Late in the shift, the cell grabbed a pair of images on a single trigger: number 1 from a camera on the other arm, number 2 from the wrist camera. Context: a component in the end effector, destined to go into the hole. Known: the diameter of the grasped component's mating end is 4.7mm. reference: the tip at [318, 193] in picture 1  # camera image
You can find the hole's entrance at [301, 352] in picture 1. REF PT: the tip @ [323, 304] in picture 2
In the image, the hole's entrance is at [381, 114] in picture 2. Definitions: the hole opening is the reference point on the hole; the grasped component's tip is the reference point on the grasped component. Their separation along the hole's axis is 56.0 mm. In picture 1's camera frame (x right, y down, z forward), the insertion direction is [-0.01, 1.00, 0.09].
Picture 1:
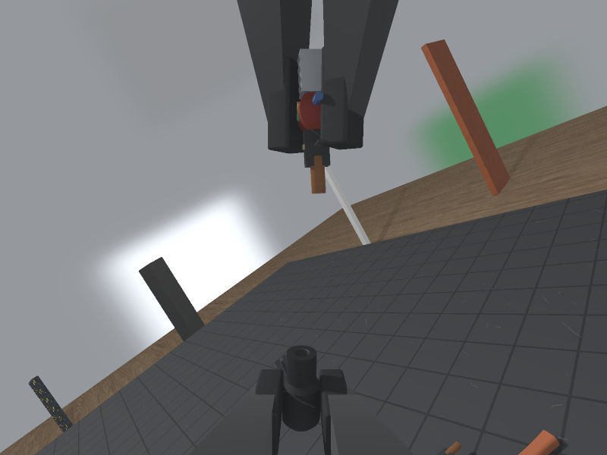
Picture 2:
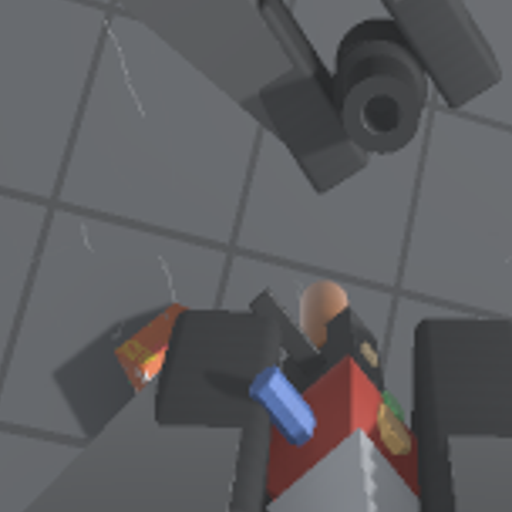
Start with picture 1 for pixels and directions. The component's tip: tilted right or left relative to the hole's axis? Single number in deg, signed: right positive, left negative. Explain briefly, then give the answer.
Tip at [318, 193]
30 mm back along its center line: [313, 99]
If it were straight, that would be at [320, 98]
The difference has a component of 6.6 px left
At about 3.15 px/mm, that's 6.6 / 3.15 = 2.1 mm
Its rear end leans asin(2.1 / 30) = 4° that way, so its tip points right
Final answer: 4
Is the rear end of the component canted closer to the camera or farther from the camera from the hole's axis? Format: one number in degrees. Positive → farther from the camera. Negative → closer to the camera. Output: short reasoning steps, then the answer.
Tip at [318, 193]
30 mm back along its center line: [313, 99]
If it were straight, that would be at [320, 98]
The difference has a component of 1.1 px farther from the camera
At about 0.97 px/mm, that's 1.1 / 0.97 = 1.1 mm
Its rear end leans asin(1.1 / 30) = 2° that way, so its tip points closer to the camera
Final answer: 2
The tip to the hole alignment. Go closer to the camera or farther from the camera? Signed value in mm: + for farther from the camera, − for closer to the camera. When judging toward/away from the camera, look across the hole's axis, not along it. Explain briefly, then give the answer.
Picture 1: tip at [318, 193], hole at [301, 352]
Picture 2: tip at [323, 304], hole at [381, 114]
Let g be the gap along the axis, d the offset away from picture 1's camera, and s the offset to the right in picture 1
s ≈ 5.1 mm
In picture 1 it looks 47.8 mm out along the axis: 0.88 g + 0.47 d - 0.01 s = 47.8
In picture 2 it looks 16.9 mm out along the axis: 0.31 g + 0.83 d + 0.45 s = 16.9
Solving: g = 56.2 mm, d = -3.4 mm
Final answer: 3.4
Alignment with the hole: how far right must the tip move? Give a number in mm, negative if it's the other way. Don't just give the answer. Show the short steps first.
Tip at [318, 193], hole at [301, 352]
Gap along the axis ≈ 56.0 mm
Pushed straight in, it lands at [316, 358]
Its miss has a component of 14.5 px right
Scale that way ≈ 2.88 px/mm
Offset = 14.5 / 2.88 = 5.0 mm
Final answer: -5.0
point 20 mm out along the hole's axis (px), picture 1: [302, 297]
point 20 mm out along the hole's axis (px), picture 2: [383, 169]
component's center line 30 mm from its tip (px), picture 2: [343, 494]
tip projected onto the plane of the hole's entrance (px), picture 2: [336, 111]
